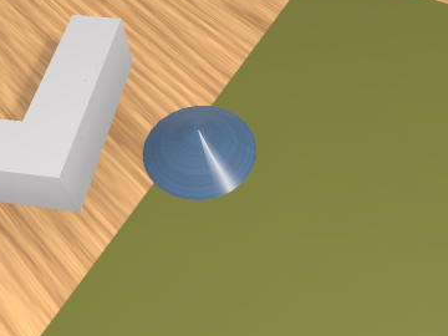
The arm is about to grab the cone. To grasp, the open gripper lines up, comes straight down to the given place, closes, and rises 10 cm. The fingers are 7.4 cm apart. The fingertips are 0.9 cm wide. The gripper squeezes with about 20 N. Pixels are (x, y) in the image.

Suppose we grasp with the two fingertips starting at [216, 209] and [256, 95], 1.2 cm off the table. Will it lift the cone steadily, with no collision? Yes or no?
No
